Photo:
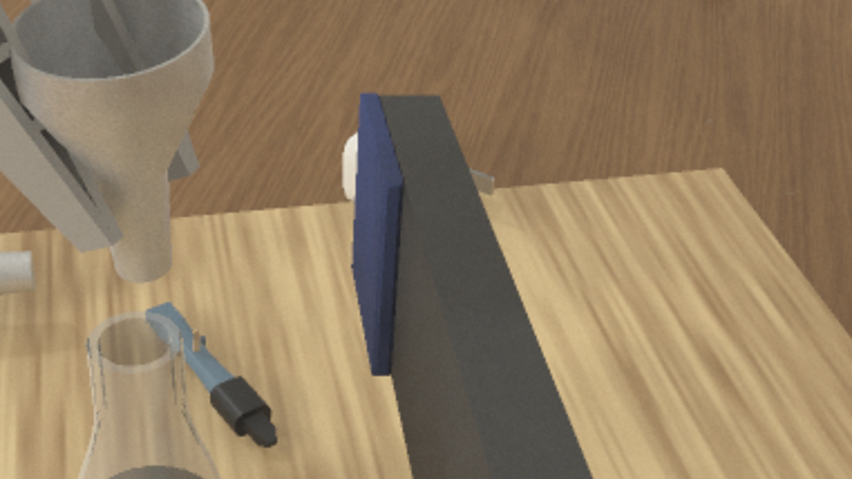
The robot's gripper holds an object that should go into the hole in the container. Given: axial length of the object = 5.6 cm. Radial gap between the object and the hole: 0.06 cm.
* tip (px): (143, 264)
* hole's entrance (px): (134, 341)
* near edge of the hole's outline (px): (136, 365)
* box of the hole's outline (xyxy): [97, 318, 171, 365]
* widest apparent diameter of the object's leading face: 57 px
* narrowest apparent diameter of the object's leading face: 36 px
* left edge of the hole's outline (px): (97, 345)
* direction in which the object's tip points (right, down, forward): [0.08, 0.79, 0.61]
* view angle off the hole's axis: 51 deg
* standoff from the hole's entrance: 21.1 mm
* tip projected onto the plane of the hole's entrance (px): (150, 343)

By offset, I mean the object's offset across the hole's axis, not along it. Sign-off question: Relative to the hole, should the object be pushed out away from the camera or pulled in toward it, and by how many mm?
Out away from the camera, 1.3 mm

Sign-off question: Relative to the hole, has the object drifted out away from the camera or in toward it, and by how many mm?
In toward the camera, 1.3 mm

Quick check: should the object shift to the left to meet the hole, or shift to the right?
It should shift to the left.

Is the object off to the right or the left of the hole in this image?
The right

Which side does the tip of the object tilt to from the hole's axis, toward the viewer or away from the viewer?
away

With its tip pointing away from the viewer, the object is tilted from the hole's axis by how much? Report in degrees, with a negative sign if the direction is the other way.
3

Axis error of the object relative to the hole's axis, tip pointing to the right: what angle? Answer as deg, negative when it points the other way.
3
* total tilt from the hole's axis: 4 deg
